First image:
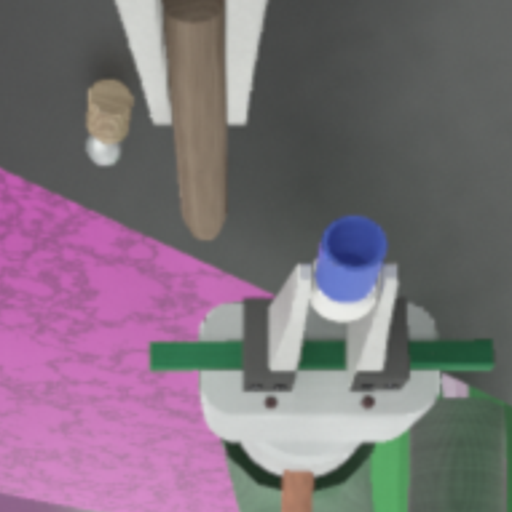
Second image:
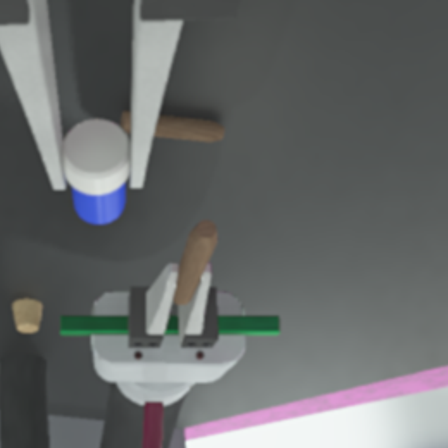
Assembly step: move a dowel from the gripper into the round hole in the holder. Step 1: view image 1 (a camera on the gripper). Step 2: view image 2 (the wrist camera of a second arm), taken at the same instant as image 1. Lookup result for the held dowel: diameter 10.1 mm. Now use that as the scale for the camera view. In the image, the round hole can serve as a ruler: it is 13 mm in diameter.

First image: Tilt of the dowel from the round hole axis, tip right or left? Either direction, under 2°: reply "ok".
ok
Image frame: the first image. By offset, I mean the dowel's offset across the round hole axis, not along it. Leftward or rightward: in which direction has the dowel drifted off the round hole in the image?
Leftward
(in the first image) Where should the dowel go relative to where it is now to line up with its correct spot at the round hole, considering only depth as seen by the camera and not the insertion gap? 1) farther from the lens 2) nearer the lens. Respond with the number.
1
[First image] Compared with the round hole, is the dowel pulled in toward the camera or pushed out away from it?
Pulled in
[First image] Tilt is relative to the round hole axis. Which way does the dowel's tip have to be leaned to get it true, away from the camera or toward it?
Away
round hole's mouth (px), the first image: [354, 242]
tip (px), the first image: [205, 228]
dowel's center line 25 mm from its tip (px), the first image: [201, 148]
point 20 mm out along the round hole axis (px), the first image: [368, 190]
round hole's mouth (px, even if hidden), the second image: [99, 202]
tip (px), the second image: [206, 229]
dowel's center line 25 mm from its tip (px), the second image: [193, 262]
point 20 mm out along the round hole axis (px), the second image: [101, 237]
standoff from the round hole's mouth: 0.0110 m
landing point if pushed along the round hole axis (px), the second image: [212, 208]
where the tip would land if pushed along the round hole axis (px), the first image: [207, 254]
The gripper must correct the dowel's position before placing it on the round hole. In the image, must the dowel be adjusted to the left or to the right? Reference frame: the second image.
To the left
